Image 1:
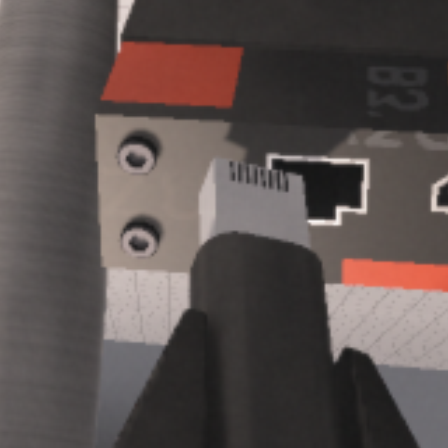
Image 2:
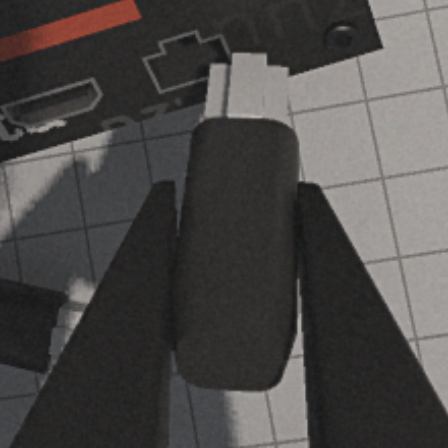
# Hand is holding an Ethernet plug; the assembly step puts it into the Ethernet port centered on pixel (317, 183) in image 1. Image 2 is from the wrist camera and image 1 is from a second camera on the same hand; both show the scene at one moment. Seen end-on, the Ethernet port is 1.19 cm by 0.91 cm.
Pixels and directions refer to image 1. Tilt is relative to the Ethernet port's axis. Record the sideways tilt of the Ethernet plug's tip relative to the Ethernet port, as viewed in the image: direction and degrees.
Left, 8°
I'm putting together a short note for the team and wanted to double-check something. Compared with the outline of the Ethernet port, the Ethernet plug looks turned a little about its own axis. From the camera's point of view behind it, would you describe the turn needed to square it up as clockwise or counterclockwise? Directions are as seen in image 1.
Counterclockwise
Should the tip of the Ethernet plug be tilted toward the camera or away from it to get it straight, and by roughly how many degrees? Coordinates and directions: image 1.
Away from the camera, 8°
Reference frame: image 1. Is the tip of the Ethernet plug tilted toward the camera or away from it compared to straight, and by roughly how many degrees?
Toward the camera, 8°
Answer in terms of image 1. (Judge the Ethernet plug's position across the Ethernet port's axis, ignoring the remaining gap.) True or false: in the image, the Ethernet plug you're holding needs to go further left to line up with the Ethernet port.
False
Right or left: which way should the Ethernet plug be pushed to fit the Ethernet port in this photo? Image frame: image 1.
It should be pushed to the right.
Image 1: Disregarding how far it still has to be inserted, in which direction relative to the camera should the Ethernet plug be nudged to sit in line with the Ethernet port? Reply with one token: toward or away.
away
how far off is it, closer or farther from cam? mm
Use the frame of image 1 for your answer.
closer, 2 mm
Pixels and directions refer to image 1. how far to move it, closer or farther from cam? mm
farther, 2 mm
